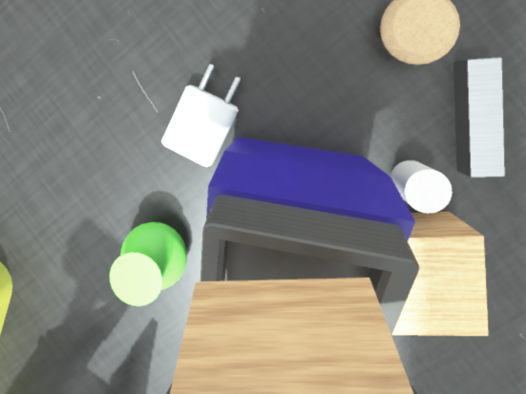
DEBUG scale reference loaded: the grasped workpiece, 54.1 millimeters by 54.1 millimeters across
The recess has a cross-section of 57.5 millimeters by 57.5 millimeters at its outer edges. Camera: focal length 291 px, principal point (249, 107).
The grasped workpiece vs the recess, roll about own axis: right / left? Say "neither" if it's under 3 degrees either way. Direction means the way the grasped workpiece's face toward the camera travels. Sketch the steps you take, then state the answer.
Across its leading end, its midline runs from (207, 335) to (364, 334)
Matched to the recess, that would run from (206, 326) to (362, 343)
So it's rolled about 10° left
=> Left

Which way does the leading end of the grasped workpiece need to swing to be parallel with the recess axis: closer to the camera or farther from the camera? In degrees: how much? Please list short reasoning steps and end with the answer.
Leading end at (284, 335)
10 mm back along its center line: (286, 369)
If it were straight, that would be at (283, 369)
The difference has a component of 0.3 px farther from the camera
At about 2.0 px/mm, that's 0.3 / 2.0 = 0.2 mm
Its tail end leans asin(0.2 / 10) = 1° that way, so its leading end points closer to the camera
=> 1 degree farther

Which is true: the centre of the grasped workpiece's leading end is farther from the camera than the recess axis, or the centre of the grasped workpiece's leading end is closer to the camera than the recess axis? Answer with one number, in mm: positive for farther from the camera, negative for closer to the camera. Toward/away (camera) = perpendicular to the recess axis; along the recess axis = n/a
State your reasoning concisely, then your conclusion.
Leading end at (284, 335), recess at (290, 313)
Gap along the axis ≈ 12.8 mm
Pushed straight in, it lands at (285, 299)
Its miss has a component of 12.6 px closer to the camera
Scale that way ≈ 1.8 px/mm
Offset = 12.6 / 1.8 = 7.0 mm
=> -7.0

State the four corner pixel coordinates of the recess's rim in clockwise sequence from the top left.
(224, 244), (384, 274), (348, 373), (215, 343)

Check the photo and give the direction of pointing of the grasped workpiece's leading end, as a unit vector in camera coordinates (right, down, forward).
[0.04, -0.36, 0.93]
